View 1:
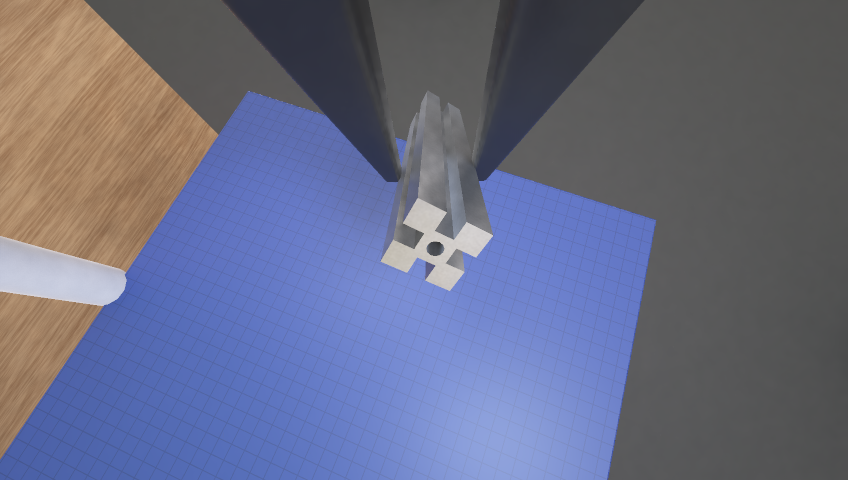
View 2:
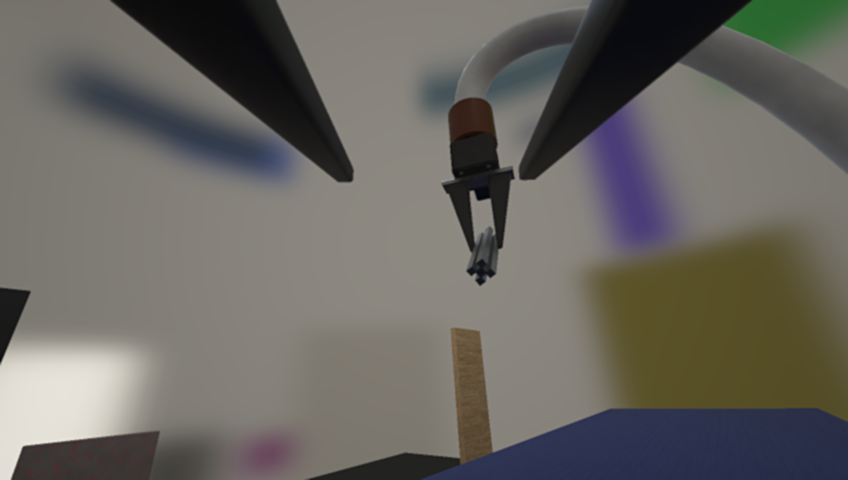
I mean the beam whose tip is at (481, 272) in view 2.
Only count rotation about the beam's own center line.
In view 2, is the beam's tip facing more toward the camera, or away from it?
Toward
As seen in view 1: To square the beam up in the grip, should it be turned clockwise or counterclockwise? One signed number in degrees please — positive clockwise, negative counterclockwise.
-30
